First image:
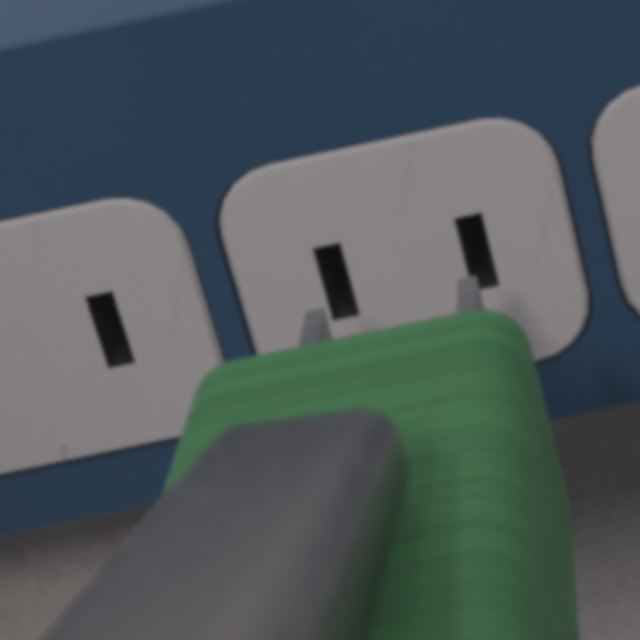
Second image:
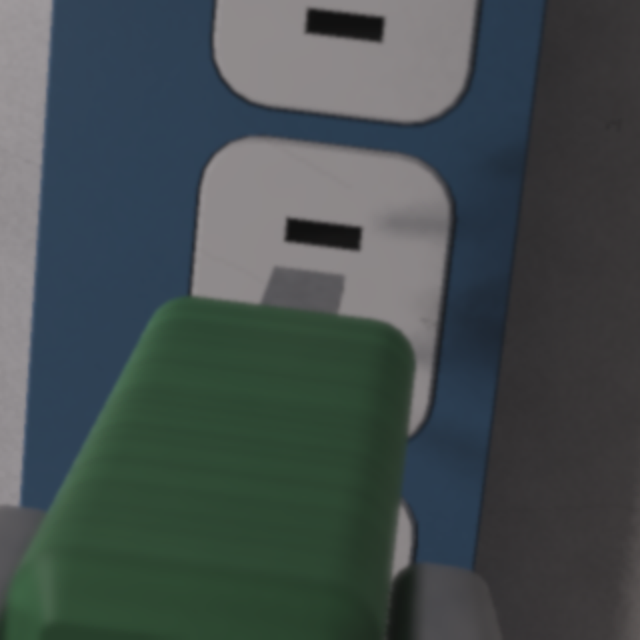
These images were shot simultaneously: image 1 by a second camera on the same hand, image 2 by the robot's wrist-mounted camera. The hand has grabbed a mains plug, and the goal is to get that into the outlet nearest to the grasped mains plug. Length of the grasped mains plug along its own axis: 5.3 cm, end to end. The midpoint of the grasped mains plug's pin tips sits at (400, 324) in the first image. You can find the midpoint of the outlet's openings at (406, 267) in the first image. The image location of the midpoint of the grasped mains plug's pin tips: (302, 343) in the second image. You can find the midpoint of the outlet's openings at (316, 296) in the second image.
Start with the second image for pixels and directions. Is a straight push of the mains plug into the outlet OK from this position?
Yes. It's lined up and straight, so guide it straight in.

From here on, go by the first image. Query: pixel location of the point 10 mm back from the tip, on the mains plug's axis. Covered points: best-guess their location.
(392, 393)

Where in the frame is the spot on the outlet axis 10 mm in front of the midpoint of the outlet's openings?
(400, 326)

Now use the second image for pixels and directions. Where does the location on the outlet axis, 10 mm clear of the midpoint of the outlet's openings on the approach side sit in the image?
(302, 344)

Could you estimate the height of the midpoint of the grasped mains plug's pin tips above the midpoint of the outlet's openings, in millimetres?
9.8 mm

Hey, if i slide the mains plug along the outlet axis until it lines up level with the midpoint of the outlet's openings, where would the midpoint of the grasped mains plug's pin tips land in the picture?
(316, 296)

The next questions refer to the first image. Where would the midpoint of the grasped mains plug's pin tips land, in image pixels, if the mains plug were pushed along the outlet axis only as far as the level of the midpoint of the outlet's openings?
(406, 267)
